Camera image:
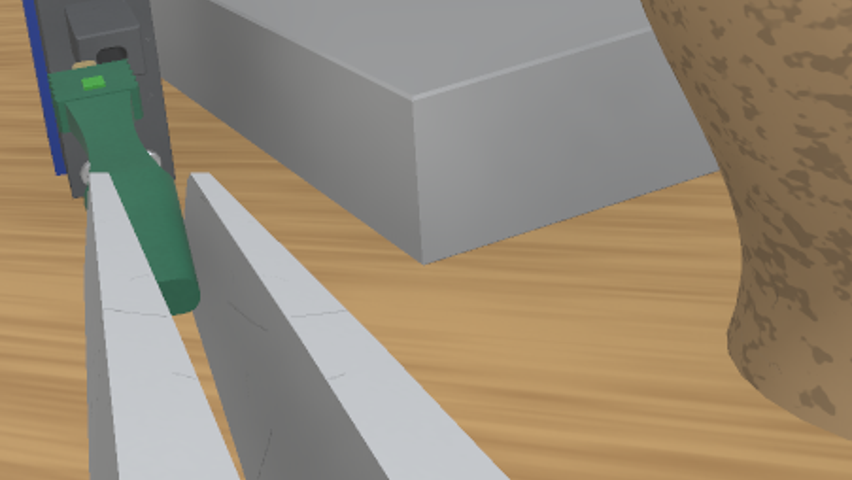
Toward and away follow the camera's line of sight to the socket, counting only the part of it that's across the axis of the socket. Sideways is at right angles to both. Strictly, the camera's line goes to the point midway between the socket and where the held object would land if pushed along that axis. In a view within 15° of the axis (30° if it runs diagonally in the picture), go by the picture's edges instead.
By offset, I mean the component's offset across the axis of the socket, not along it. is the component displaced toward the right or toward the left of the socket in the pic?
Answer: toward the left
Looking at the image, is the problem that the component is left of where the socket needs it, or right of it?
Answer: It's left of it.
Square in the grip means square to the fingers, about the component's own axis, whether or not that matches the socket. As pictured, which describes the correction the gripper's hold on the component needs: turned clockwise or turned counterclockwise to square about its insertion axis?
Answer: It needs to be turned clockwise.
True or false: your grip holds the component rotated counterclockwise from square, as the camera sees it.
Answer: True
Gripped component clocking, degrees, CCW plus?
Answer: +11.7°
